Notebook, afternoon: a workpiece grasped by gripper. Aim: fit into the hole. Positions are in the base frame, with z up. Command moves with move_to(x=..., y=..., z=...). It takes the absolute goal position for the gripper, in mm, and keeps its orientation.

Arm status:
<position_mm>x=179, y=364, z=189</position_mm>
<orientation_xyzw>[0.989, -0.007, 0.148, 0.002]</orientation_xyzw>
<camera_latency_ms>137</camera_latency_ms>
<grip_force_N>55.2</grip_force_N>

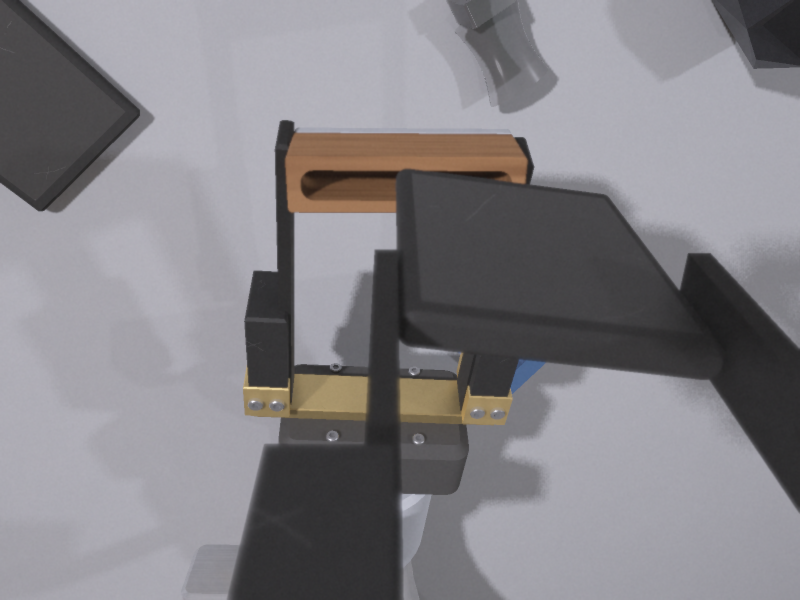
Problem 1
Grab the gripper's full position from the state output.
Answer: x=179, y=364, z=189
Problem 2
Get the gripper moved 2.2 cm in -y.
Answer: move_to(x=179, y=342, z=189)
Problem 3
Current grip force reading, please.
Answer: 55.2 N
